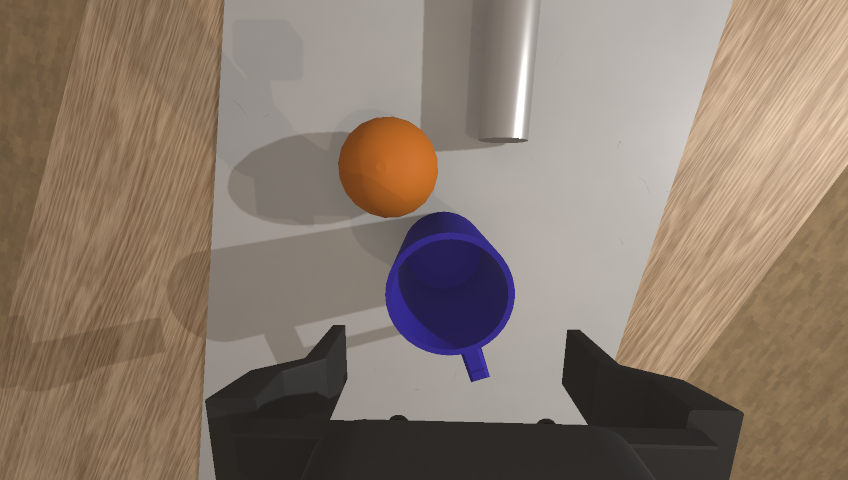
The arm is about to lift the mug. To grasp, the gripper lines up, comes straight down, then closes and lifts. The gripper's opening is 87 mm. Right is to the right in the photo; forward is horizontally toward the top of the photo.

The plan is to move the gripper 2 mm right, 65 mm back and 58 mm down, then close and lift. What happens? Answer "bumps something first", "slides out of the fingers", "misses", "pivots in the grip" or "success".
misses
